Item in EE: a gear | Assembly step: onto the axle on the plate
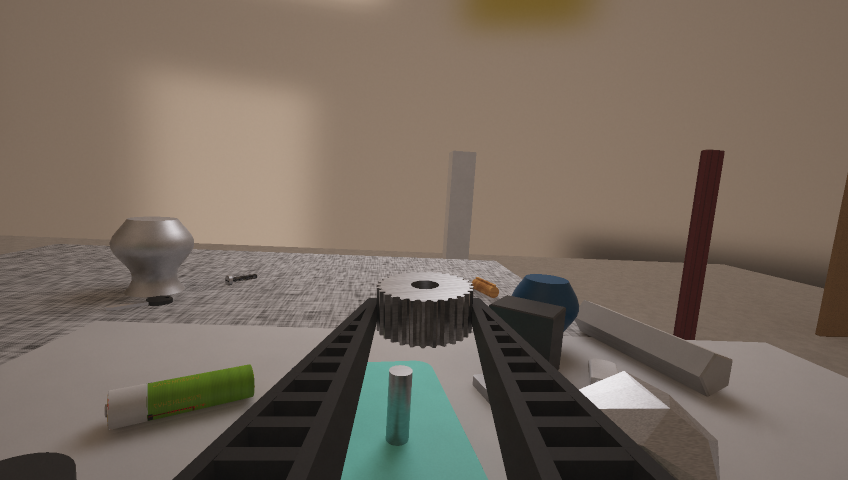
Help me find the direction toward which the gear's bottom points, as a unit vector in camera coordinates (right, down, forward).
[-0.02, 0.98, 0.20]

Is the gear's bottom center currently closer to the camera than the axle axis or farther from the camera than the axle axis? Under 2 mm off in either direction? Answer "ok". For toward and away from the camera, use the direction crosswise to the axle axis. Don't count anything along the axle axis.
closer

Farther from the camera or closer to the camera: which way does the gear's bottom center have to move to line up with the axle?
farther

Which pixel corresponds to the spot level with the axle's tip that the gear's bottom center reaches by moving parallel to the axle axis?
(420, 379)

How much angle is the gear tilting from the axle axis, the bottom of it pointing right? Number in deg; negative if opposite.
2

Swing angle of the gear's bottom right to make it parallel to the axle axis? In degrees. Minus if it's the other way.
-2

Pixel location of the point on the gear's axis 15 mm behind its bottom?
(424, 290)

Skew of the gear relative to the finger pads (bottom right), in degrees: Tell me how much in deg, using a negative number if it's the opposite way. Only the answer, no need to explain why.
-1

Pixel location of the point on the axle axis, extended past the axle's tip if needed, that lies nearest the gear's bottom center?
(403, 319)

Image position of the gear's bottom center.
(424, 326)

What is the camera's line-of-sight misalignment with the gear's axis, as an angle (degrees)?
66 degrees

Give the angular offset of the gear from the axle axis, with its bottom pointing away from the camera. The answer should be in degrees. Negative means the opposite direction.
4

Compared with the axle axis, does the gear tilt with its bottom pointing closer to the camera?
no

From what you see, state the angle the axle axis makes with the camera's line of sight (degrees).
64 degrees

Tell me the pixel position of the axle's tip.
(400, 370)
